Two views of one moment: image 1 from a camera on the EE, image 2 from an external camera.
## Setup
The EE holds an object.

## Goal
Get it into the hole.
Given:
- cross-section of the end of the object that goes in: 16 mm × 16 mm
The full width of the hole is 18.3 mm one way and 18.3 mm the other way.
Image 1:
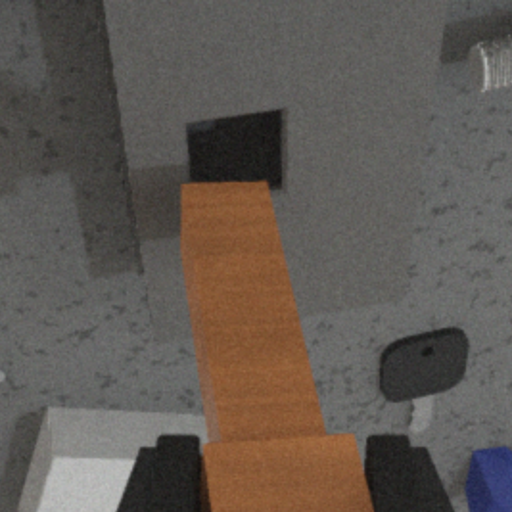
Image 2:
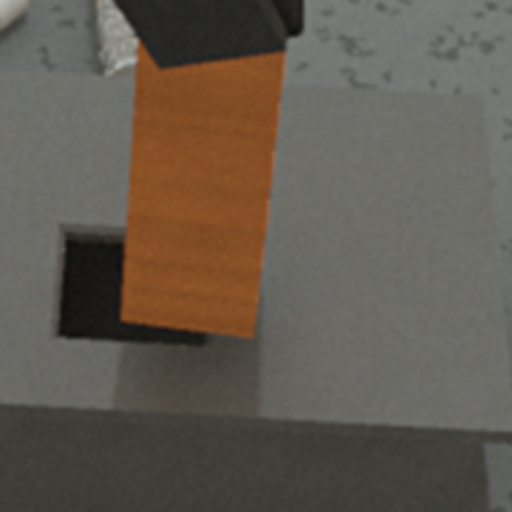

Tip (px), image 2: [194, 277]
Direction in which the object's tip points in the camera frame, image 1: [-0.15, -0.80, 0.58]
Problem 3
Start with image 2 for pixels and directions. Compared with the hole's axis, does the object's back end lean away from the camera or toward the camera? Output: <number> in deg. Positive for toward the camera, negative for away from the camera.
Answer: 5
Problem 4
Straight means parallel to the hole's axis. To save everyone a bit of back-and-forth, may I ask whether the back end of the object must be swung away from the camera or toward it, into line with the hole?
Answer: Away
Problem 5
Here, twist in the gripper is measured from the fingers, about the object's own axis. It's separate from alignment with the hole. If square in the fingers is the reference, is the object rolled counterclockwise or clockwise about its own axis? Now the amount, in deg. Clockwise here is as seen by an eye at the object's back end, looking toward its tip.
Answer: Clockwise, 5°
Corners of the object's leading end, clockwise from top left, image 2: [138, 218], [266, 235], [253, 337], [121, 320]
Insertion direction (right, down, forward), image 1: [-0.24, -0.79, 0.57]
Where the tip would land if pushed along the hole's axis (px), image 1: [215, 195]
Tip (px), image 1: [222, 216]
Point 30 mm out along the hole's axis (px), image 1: [275, 265]
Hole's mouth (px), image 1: [237, 160]
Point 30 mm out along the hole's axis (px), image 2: [143, 106]
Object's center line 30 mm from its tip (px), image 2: [208, 112]
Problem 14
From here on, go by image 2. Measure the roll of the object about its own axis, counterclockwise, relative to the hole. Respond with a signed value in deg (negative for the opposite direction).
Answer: -5
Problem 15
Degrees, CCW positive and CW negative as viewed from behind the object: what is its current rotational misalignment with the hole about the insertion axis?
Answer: -5°
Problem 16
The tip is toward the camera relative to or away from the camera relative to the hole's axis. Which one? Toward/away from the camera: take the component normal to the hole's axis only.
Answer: Toward
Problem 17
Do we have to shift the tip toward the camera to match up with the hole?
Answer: No
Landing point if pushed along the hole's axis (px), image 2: [192, 314]
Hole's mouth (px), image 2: [134, 283]
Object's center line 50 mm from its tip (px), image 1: [260, 418]
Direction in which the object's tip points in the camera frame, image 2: [-0.03, 0.74, 0.67]
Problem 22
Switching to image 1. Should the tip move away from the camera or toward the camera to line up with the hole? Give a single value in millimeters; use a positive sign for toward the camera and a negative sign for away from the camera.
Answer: 6.1
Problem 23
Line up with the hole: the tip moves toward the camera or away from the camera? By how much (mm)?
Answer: Toward, 6.1 mm
